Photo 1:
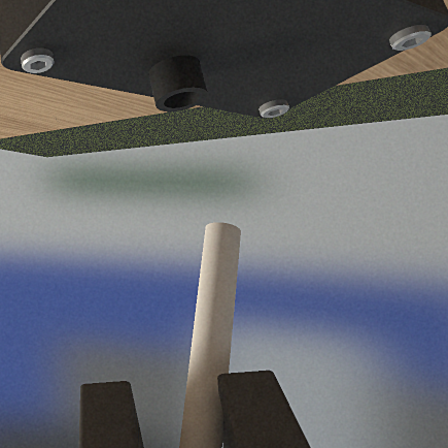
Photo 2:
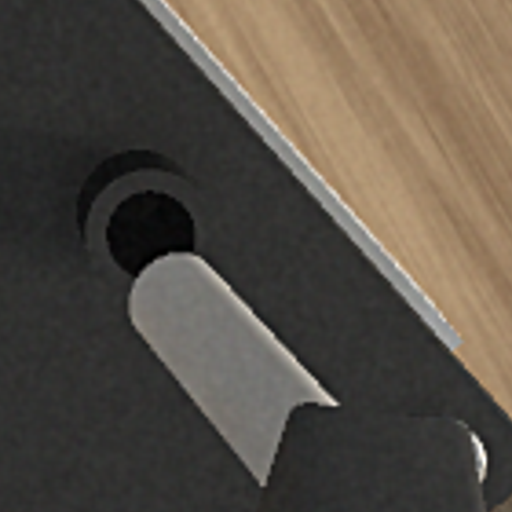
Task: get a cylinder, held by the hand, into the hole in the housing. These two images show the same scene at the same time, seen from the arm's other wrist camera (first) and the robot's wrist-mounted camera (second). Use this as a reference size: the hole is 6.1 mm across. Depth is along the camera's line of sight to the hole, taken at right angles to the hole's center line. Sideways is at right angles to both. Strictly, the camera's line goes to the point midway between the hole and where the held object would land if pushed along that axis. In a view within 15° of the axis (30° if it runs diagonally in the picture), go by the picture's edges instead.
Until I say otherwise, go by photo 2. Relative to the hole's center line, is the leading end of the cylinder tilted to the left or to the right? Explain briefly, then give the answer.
Leading end at [173, 297]
10 mm back along its center line: [254, 392]
If it were straight, that would be at [199, 352]
The difference has a component of 57.5 px to the right
At about 19.53 px/mm, that's 57.5 / 19.53 = 2.9 mm
Its rear end leans asin(2.9 / 10) = 17° that way, so its leading end points to the left
Answer: left

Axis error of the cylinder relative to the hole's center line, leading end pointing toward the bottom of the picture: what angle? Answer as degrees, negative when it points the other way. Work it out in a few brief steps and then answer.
Leading end at [173, 297]
10 mm back along its center line: [254, 392]
If it were straight, that would be at [199, 352]
The difference has a component of 43.9 px toward the bottom of the picture
At about 19.59 px/mm, that's 43.9 / 19.59 = 2.2 mm
Its rear end leans asin(2.2 / 10) = 13° that way, so its leading end points toward the top of the picture
Answer: -13

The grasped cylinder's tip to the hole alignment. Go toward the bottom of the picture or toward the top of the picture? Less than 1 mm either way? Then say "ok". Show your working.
Leading end at [173, 297], hole at [151, 235]
Gap along the axis ≈ 23.9 mm
Pushed straight in, it lands at [127, 200]
Its miss has a component of 34.6 px toward the top of the picture
Scale that way ≈ 14.65 px/mm
Offset = 34.6 / 14.65 = 2.4 mm
Answer: down
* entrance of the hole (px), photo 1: [181, 100]
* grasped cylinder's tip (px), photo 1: [223, 229]
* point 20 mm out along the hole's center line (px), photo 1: [206, 205]
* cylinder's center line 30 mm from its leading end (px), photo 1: [203, 419]
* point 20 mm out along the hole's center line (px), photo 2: [192, 320]
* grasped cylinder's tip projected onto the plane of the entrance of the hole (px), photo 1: [191, 103]
